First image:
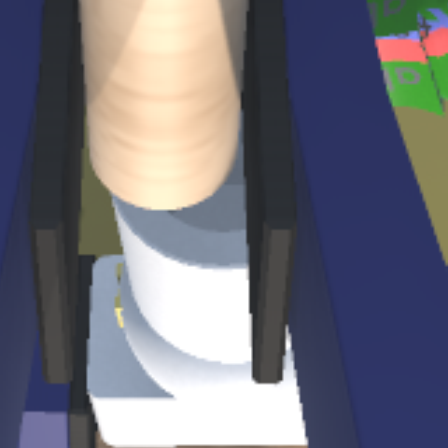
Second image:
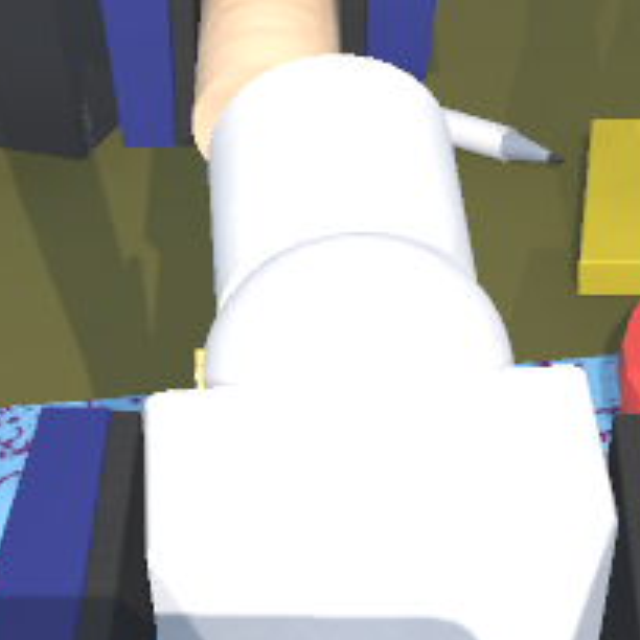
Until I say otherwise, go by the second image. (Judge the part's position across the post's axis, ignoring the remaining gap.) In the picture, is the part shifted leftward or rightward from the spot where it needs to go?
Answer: It's shifted rightward.
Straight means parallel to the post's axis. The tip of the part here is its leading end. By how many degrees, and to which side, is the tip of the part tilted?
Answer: 4° to the left
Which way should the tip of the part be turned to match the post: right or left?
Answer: Right
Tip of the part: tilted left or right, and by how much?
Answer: Left by 4°
